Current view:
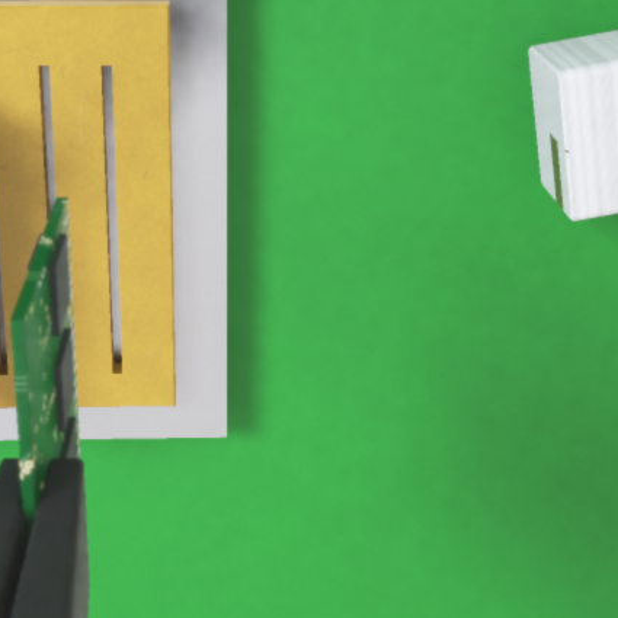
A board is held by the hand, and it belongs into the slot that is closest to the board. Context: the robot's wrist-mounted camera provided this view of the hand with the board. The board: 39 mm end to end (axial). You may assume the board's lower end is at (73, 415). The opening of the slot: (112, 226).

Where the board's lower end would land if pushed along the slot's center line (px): (109, 219)
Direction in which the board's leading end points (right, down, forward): [0.00, -0.35, 0.94]

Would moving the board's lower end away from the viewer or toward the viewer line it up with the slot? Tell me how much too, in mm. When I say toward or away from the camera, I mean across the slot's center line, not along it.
Away, 1.6 mm

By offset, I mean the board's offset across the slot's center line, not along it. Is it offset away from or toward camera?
Toward
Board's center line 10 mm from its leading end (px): (65, 451)
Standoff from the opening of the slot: 81.3 mm
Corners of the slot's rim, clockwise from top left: (101, 69), (112, 69), (122, 370), (112, 370)

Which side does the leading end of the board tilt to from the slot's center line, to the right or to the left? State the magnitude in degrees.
Right, 1°
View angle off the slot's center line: 22°

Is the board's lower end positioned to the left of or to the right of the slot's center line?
Left
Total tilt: 1°
